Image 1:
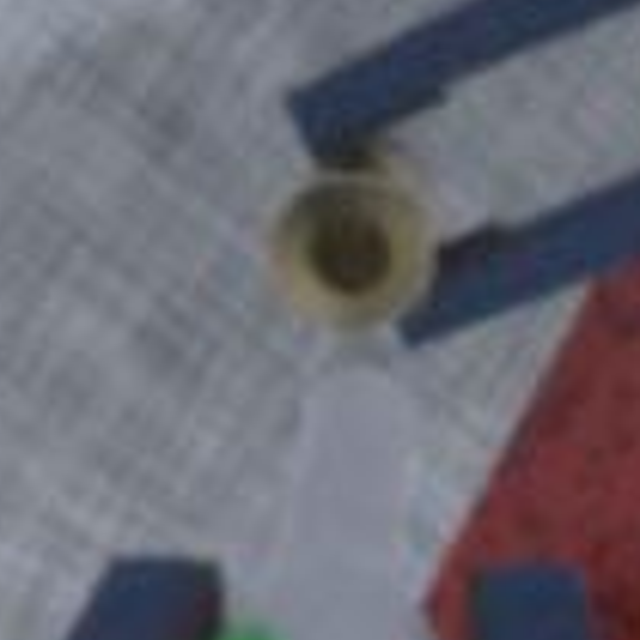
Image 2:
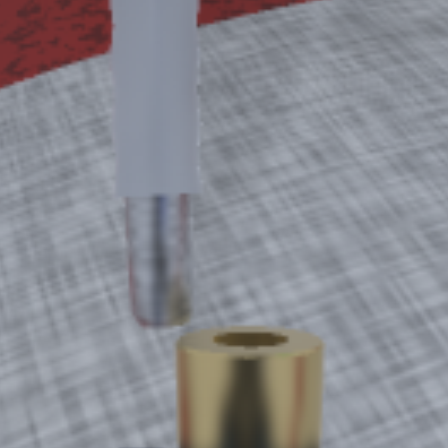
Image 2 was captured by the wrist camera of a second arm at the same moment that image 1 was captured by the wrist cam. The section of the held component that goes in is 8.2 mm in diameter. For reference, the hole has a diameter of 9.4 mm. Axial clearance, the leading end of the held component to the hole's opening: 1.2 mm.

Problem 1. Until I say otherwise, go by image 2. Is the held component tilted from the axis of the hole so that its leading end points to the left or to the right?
Right

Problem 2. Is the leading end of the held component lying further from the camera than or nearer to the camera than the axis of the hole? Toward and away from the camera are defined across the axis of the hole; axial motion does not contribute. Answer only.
Further

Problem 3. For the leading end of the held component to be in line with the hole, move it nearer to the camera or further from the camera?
Nearer
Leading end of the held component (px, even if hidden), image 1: [365, 357]
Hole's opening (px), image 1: [349, 255]
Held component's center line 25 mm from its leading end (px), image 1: [354, 450]
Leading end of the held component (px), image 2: [163, 323]
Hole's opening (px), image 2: [250, 339]
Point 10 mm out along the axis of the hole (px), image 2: [251, 256]
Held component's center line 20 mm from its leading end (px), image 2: [157, 163]
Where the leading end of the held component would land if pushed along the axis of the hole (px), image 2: [164, 332]
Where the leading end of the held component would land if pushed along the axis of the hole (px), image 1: [366, 354]

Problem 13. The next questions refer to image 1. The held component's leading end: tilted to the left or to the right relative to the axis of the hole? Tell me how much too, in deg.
Left, 2.0°

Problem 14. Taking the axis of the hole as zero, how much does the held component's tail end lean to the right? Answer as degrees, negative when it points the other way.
2.0
